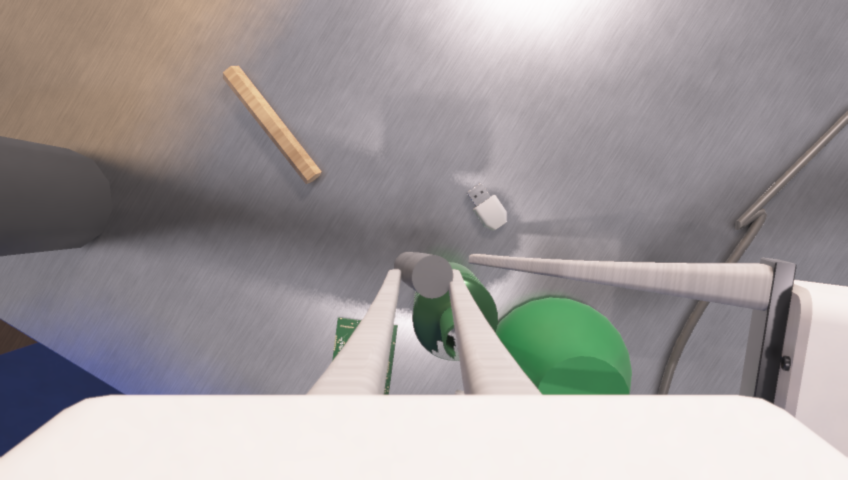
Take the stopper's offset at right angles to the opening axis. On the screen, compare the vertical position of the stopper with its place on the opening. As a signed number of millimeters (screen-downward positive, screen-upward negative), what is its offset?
-35.2 mm
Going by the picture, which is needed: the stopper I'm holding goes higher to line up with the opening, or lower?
lower
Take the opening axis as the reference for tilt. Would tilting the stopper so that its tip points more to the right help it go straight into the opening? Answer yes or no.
yes
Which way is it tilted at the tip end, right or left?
left
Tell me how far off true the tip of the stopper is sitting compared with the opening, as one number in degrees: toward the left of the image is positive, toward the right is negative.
16°
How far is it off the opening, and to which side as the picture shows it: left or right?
23.7 mm to the left
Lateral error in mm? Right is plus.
-23.7 mm
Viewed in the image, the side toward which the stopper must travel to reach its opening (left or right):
Right
